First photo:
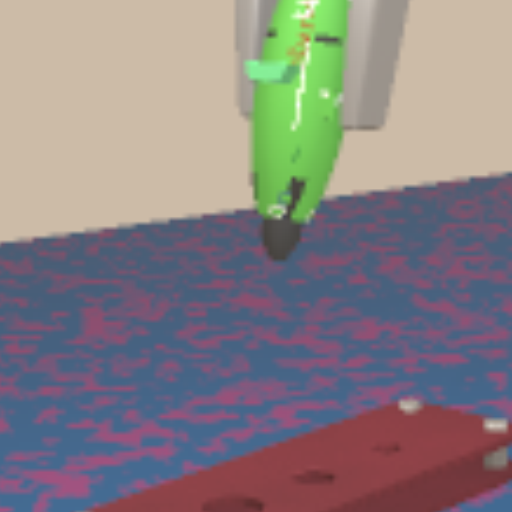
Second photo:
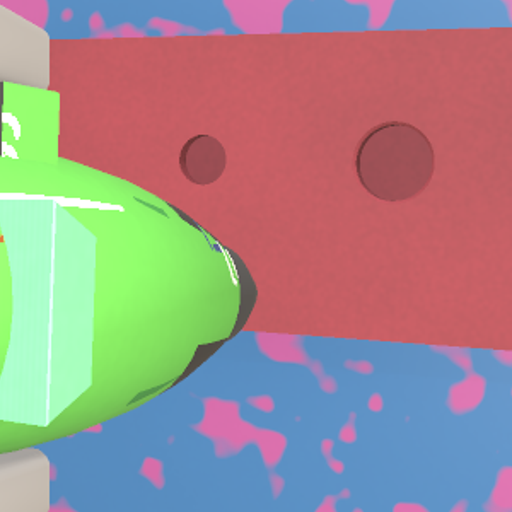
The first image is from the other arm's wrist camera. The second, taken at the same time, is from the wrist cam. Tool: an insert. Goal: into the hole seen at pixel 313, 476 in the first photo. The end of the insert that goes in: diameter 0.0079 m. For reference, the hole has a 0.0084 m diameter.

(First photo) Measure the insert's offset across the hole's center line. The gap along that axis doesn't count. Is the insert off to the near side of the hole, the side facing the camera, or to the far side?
far
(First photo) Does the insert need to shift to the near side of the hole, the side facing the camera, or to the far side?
near
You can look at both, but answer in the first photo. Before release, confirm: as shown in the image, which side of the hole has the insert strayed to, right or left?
Left
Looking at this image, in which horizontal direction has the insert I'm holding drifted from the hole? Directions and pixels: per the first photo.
To the left.
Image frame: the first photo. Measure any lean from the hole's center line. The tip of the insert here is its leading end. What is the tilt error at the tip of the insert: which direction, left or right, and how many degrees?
Left, 10°
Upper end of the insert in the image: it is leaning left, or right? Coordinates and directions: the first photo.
right
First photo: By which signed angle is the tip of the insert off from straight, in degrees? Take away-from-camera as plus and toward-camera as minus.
-7°
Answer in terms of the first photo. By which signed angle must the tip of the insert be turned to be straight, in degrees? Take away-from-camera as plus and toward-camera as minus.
+7°
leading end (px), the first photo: [276, 259]
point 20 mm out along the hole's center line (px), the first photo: [312, 379]
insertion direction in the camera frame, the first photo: [0.06, 0.95, 0.30]
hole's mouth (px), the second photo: [392, 162]
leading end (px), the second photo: [237, 293]
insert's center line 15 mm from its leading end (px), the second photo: [125, 295]
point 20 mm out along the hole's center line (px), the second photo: [348, 156]
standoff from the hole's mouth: 42 mm
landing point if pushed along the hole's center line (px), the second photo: [361, 266]
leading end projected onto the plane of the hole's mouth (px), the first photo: [281, 460]
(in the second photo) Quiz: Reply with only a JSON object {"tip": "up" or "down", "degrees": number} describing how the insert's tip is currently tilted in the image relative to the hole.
{"tip": "down", "degrees": 3}
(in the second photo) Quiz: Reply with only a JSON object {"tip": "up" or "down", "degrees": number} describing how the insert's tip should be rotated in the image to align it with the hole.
{"tip": "up", "degrees": 3}
